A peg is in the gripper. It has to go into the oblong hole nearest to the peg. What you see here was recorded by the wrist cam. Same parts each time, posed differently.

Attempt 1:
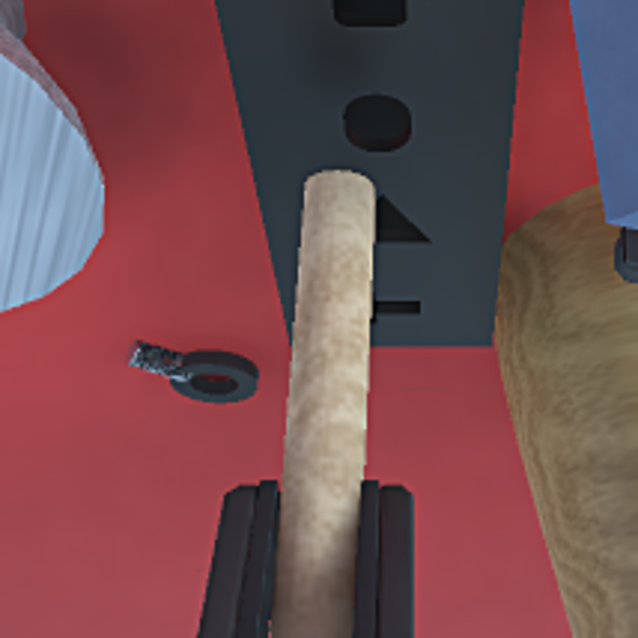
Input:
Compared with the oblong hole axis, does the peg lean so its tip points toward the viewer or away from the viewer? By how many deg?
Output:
Toward, 7°
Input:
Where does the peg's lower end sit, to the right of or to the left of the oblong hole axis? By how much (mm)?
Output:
Left, 4.3 mm
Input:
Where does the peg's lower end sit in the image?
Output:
(340, 194)
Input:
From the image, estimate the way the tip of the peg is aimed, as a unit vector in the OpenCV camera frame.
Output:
[0.02, -0.86, 0.52]

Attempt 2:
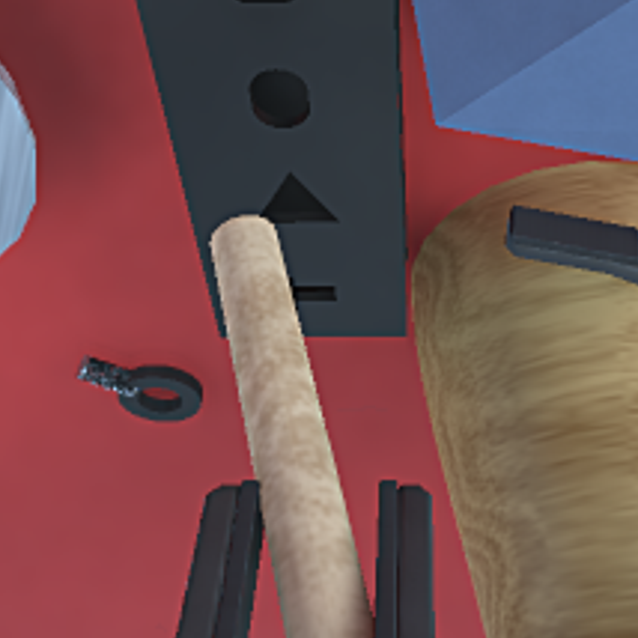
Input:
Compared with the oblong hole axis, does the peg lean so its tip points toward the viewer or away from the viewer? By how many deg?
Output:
Away, 5°
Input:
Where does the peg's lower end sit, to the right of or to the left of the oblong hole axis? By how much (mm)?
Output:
Left, 2.0 mm
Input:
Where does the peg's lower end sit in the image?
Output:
(244, 247)
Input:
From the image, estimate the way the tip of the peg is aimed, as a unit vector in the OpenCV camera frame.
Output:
[-0.27, -0.66, 0.70]

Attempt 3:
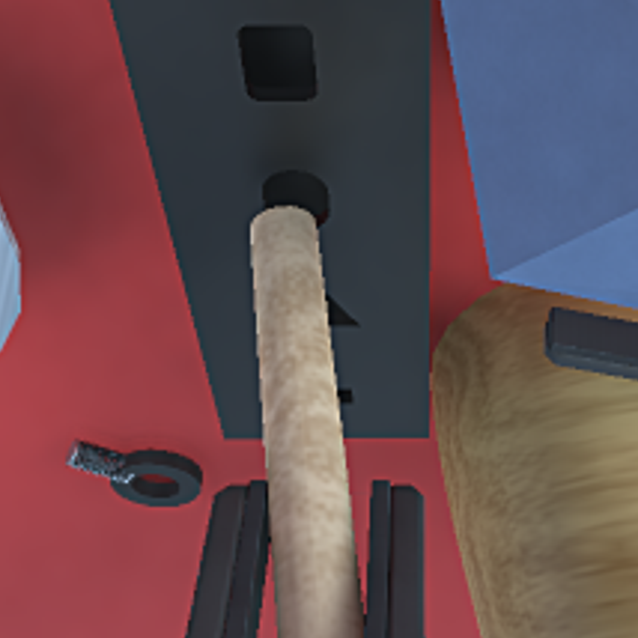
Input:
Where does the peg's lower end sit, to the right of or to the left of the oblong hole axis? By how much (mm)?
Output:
Left, 1.1 mm
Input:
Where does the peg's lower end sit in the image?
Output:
(284, 236)
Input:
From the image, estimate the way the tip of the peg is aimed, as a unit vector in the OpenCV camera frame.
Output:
[-0.16, -0.70, 0.69]

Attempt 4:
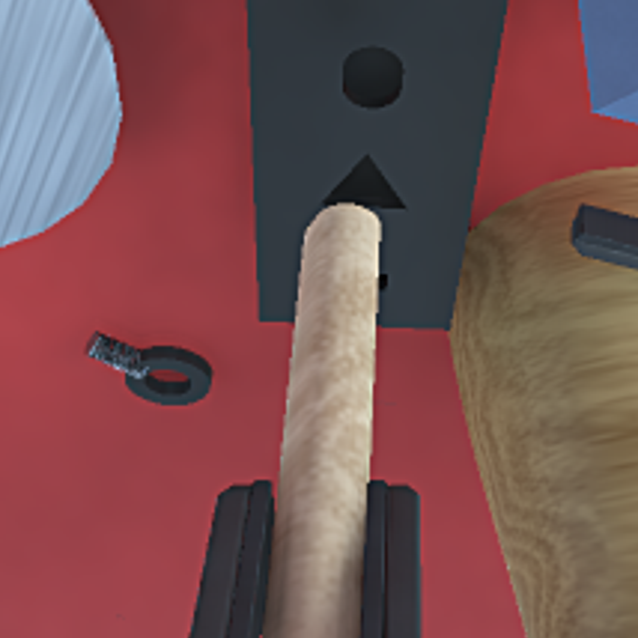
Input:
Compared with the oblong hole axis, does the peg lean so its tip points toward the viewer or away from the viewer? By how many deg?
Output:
Toward, 1°
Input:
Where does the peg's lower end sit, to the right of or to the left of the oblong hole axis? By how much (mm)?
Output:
Left, 3.1 mm
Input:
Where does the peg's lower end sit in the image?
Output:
(341, 232)
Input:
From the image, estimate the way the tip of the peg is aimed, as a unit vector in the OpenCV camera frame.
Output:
[0.01, -0.71, 0.70]

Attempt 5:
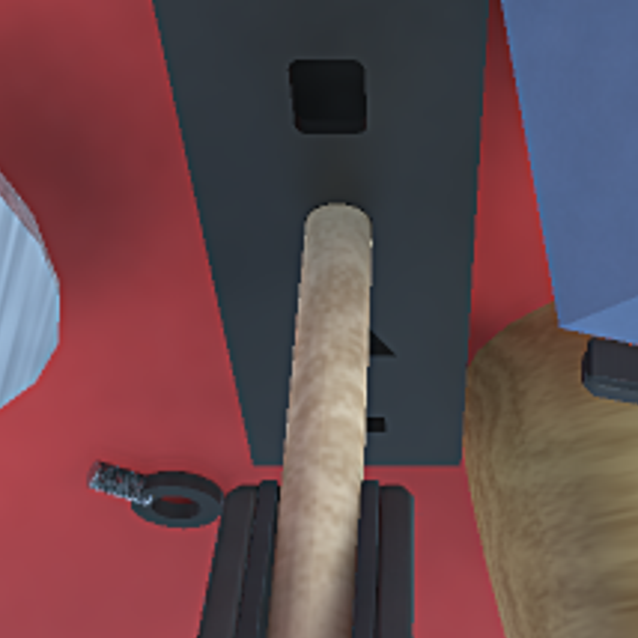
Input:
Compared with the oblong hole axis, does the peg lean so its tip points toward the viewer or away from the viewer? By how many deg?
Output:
0°
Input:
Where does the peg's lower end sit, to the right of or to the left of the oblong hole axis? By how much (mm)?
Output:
0.0 mm
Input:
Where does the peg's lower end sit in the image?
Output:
(339, 234)
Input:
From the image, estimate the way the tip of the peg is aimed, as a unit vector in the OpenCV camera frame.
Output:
[0.00, -0.71, 0.70]

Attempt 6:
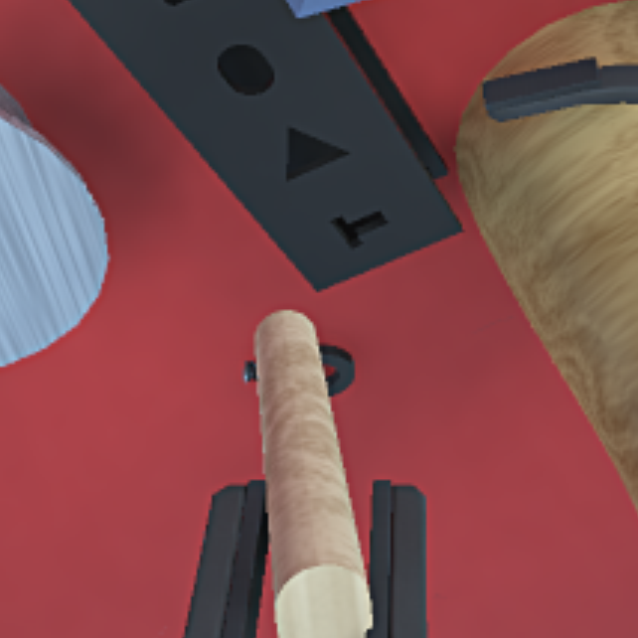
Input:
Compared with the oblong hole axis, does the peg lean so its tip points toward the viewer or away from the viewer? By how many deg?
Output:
Away, 26°
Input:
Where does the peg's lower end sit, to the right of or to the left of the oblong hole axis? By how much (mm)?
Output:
Right, 4.0 mm
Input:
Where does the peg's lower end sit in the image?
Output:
(286, 349)
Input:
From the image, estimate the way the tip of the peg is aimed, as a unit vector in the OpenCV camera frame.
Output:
[-0.18, -0.26, 0.95]

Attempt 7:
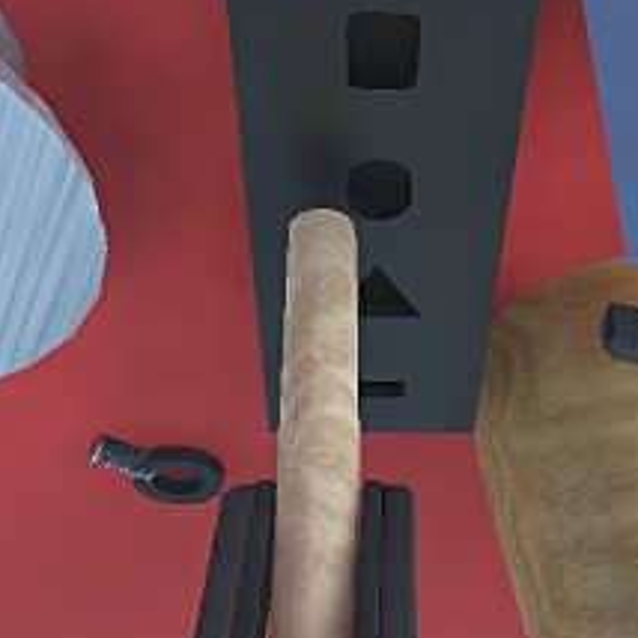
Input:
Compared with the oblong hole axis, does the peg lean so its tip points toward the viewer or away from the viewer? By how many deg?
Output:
Away, 1°
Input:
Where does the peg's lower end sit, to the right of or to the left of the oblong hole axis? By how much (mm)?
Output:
Left, 7.3 mm
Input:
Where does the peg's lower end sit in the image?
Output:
(323, 239)
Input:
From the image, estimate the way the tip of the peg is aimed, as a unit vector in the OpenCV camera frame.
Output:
[-0.05, -0.69, 0.72]

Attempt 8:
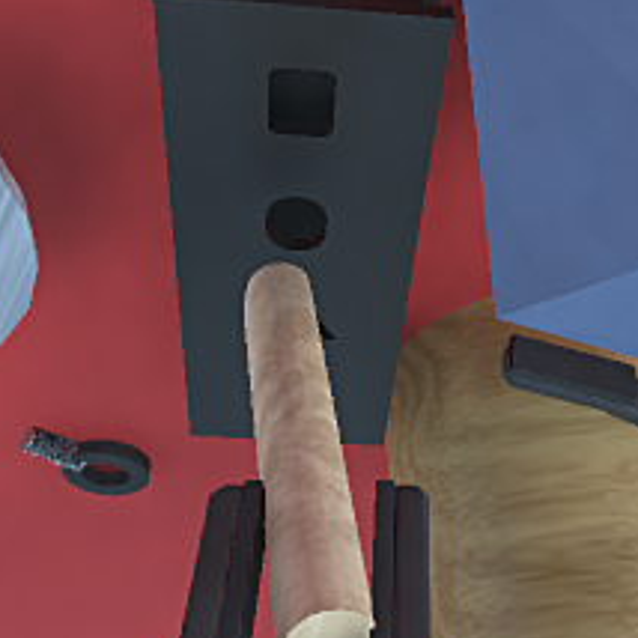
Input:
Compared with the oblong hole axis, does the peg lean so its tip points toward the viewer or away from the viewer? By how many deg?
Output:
Away, 19°
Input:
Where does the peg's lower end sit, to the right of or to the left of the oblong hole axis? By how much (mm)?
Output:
Left, 1.6 mm
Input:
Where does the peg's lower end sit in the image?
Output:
(276, 298)
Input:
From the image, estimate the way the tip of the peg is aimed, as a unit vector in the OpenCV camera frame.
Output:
[-0.19, -0.46, 0.87]
